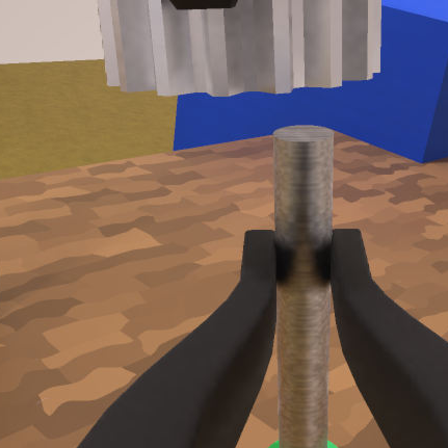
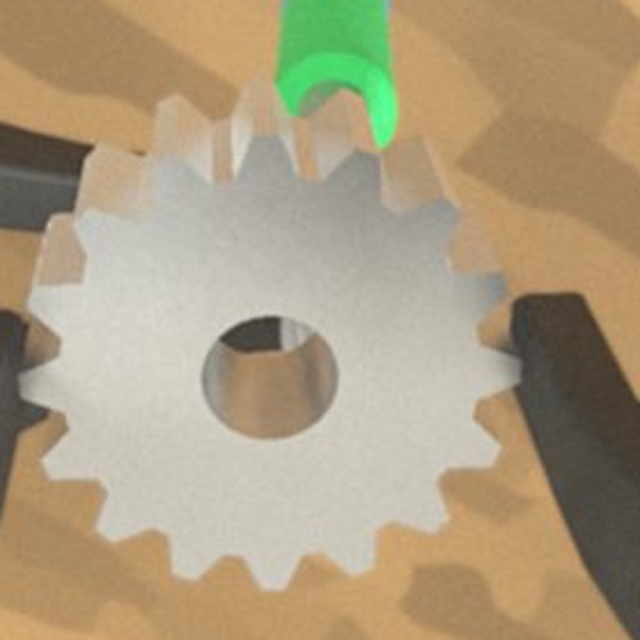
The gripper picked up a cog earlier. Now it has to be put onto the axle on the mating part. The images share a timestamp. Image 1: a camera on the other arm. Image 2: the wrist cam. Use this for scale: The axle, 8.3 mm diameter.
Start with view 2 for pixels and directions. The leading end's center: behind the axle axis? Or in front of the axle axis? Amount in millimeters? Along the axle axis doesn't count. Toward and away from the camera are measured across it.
In front, 7 mm

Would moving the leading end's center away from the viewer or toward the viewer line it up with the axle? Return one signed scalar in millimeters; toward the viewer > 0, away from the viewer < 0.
-7

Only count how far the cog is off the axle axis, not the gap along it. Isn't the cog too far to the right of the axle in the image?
No

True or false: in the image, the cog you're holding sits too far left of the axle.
True

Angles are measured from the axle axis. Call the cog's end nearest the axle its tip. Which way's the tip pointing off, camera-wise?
Away from the camera.

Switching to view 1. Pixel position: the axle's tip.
(303, 133)

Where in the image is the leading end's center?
(244, 74)

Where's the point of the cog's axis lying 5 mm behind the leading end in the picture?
(242, 32)

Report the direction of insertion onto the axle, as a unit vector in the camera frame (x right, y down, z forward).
[0.02, 0.88, 0.48]

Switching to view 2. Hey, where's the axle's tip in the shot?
(331, 335)

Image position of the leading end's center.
(263, 300)

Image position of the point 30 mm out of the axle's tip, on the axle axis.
(329, 532)

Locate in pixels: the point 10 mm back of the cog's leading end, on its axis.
(268, 355)

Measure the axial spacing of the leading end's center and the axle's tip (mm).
9 mm

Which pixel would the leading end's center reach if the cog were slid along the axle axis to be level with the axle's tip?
(267, 254)

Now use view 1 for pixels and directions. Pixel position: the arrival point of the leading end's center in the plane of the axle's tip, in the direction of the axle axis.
(246, 143)

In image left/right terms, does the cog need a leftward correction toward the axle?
No

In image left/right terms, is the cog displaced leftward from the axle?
Yes
